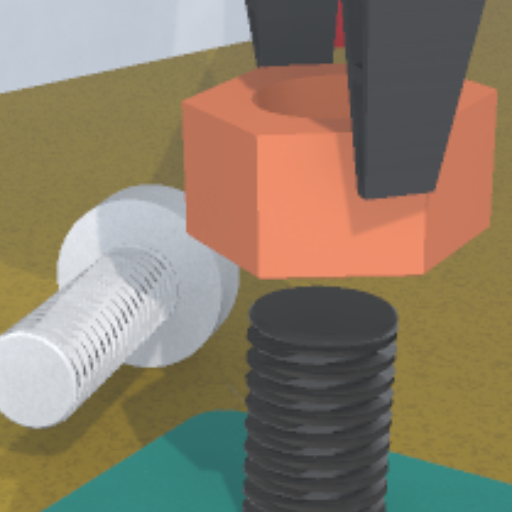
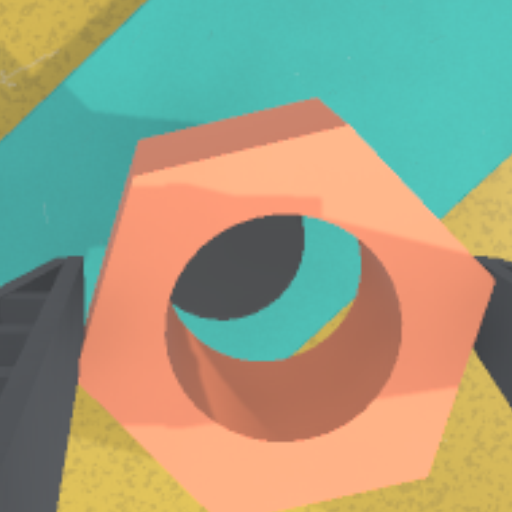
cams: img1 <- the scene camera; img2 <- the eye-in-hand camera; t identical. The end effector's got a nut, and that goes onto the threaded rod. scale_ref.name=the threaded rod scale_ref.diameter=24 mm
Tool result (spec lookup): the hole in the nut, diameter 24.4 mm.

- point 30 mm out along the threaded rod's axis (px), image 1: [332, 117]
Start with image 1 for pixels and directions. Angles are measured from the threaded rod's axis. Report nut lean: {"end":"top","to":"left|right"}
{"end":"top","to":"left"}
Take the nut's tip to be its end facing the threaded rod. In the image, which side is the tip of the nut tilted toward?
Right
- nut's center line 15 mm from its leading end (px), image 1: [337, 132]
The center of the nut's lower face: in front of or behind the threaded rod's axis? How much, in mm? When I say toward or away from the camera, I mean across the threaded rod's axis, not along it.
4.2 mm in front
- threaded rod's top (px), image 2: [222, 240]
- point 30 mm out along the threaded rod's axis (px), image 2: [234, 307]
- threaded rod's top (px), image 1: [323, 309]
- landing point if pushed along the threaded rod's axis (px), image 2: [253, 240]
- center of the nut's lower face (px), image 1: [336, 231]
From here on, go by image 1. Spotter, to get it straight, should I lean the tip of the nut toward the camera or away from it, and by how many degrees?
Toward the camera, 2°
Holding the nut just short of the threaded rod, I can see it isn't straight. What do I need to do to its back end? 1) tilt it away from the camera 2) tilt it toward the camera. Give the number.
1
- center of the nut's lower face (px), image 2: [262, 267]
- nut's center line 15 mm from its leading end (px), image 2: [277, 310]
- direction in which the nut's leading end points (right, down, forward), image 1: [0.07, 0.89, 0.44]
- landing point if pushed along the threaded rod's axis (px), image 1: [331, 319]
